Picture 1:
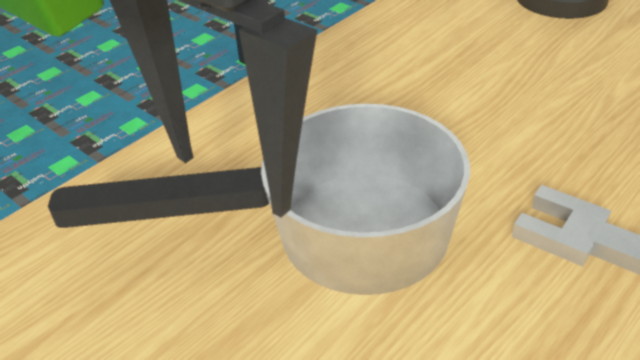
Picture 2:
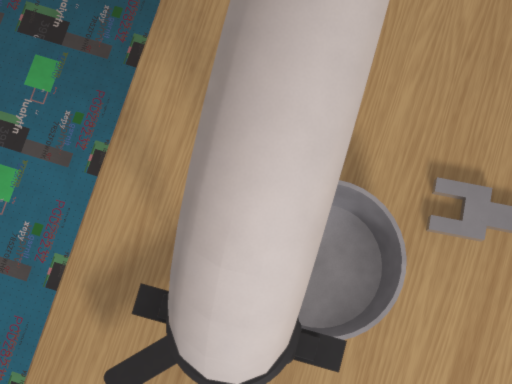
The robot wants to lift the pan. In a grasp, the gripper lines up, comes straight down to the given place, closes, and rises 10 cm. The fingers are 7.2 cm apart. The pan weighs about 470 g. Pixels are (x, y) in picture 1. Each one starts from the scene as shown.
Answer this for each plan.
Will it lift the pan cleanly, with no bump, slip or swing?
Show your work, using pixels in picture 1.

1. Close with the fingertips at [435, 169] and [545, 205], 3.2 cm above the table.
Way in: clear.
The fingers overlap it by 2.5 cm from their tips.
Width at the pads: 1.3 cm
Once gripped, the pads press on it about 20° from head-on.
Weight: about 470 g
Center of mass: [350, 206], 6.9 cm horizontally from the middle of where it's gripped
That's more twist than the pads can resist.
Answer: No.

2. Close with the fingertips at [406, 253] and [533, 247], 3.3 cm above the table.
Way in: a finger hits the pan at [407, 226].
Answer: No.
